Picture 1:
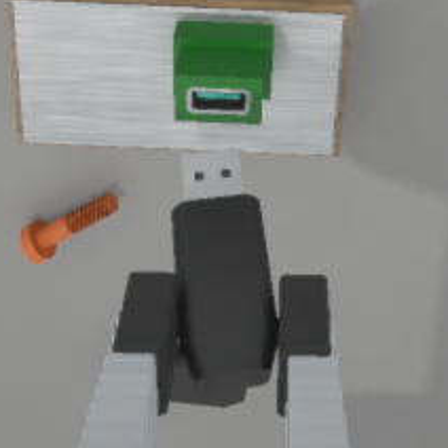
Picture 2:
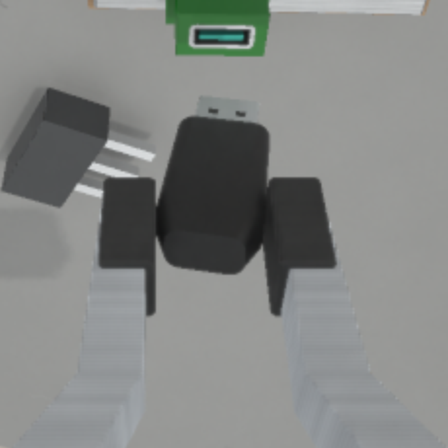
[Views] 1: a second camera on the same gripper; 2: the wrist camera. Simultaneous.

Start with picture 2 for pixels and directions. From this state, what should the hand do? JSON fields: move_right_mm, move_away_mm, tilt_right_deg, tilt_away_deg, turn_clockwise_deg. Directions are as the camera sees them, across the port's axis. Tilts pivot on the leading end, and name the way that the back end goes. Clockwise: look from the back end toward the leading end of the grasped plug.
{"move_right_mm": -0.1, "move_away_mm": -0.8, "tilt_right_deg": 8, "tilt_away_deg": 19, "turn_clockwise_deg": 2}
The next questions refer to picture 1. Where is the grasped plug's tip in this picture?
[210, 156]
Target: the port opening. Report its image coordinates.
[218, 101]
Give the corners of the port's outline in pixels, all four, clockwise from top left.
[191, 91], [246, 93], [245, 111], [191, 109]
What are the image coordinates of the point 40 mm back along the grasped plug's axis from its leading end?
[231, 362]
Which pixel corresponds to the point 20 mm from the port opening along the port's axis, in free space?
[210, 159]
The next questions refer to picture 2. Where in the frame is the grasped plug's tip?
[228, 107]
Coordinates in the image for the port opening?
[221, 36]
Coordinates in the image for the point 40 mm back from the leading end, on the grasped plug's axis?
[206, 239]
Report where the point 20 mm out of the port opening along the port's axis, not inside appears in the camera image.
[228, 104]
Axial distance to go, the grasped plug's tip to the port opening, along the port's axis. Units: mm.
20.1 mm
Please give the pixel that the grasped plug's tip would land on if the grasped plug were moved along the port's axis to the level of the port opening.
[222, 39]
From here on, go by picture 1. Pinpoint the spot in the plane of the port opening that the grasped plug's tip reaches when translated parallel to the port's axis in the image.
[217, 98]
